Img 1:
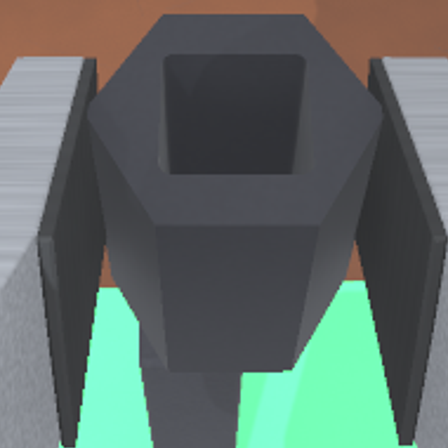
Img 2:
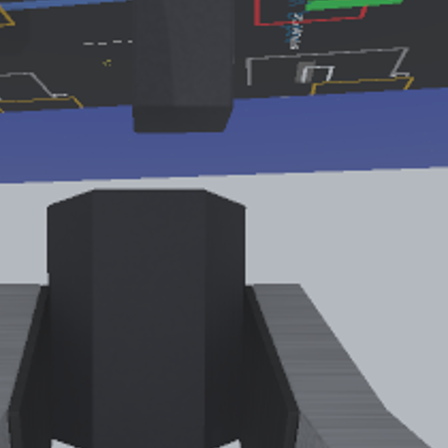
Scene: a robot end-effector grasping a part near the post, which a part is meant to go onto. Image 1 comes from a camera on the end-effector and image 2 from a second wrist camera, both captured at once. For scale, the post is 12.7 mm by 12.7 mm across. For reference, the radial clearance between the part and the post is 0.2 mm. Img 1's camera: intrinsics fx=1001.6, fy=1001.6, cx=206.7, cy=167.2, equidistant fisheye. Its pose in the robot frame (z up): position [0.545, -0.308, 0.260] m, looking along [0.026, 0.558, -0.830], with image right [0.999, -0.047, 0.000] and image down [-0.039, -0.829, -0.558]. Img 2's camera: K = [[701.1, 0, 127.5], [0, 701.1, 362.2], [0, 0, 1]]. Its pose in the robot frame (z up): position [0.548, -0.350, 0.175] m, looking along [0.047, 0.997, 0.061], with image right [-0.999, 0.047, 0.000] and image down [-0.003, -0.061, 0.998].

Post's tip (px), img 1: (190, 318)
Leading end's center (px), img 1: (229, 279)
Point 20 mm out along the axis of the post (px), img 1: (187, 237)
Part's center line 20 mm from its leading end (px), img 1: (232, 182)
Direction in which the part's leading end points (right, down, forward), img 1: [0.00, 0.56, 0.83]
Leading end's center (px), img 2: (146, 204)
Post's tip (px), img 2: (180, 120)
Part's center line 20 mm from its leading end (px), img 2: (146, 354)
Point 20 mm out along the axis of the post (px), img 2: (180, 271)
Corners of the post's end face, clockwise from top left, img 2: (131, 106), (234, 105), (223, 132), (134, 133)
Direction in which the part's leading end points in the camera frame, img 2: [0.00, -1.00, -0.06]
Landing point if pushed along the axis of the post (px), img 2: (146, 119)
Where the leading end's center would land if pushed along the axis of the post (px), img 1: (227, 321)

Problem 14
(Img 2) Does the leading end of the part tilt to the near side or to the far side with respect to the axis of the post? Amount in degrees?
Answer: 0°

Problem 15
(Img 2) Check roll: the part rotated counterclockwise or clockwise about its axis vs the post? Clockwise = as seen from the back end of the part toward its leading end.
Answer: Clockwise

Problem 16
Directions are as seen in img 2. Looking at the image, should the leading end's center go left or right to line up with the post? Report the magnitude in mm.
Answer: 4.5 mm right

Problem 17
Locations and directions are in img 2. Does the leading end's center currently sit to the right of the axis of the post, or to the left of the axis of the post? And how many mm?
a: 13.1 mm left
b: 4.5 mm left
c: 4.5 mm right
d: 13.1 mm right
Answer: b
